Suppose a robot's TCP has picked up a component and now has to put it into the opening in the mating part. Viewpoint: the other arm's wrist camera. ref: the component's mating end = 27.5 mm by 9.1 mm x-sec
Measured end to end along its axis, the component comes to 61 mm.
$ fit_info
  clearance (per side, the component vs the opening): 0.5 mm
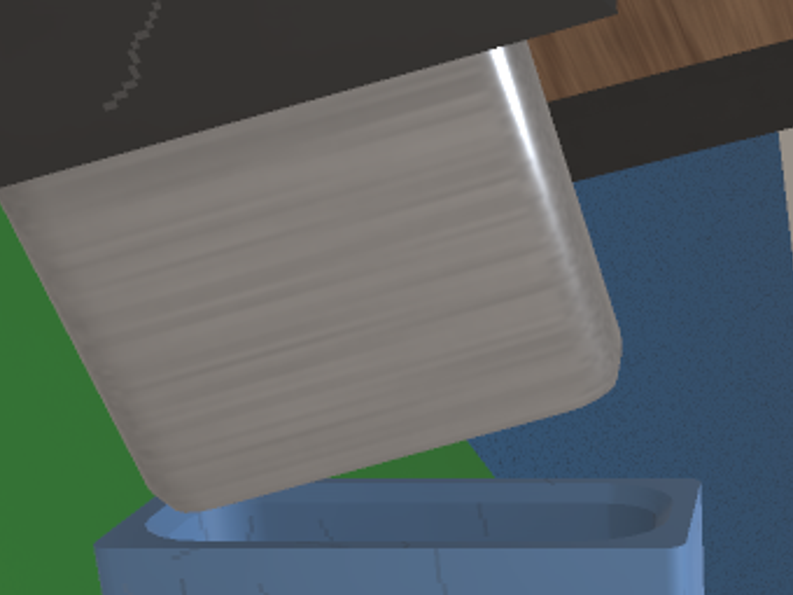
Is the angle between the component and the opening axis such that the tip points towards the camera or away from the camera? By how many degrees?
8 degrees away
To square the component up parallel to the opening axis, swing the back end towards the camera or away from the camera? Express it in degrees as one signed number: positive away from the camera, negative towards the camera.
8
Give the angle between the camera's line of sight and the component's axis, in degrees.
70
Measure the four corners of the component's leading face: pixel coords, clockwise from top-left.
(191, 457), (615, 340), (618, 397), (161, 523)
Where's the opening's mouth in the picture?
(415, 510)
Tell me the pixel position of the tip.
(396, 428)
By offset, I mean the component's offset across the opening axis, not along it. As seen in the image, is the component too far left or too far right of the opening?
Too far left
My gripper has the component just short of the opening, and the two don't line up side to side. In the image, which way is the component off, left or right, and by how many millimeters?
Left, 0.6 mm
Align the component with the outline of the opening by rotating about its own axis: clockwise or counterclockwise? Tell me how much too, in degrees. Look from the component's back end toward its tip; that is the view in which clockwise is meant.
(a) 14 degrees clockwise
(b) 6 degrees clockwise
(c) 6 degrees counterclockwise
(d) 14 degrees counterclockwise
b
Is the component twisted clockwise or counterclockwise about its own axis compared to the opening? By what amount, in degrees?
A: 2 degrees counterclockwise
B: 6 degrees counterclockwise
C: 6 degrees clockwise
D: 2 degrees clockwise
B
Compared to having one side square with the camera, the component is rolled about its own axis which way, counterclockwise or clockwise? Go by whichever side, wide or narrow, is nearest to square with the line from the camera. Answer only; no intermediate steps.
Clockwise
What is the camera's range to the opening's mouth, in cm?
10.4 cm
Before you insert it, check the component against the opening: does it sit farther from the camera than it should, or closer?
Closer
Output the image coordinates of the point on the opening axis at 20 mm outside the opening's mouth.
(380, 157)
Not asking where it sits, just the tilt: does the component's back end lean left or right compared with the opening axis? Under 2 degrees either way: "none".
Left
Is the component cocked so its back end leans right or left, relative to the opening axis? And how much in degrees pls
16 degrees left
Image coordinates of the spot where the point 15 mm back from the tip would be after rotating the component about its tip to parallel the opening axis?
(368, 152)
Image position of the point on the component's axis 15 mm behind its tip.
(289, 171)
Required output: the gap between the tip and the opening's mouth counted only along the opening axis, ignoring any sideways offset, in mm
5.5
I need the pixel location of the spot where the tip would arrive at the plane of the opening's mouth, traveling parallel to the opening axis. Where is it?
(405, 522)
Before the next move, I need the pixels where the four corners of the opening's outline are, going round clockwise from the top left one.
(144, 535), (204, 487), (661, 487), (646, 535)
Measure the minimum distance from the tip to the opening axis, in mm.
2.4
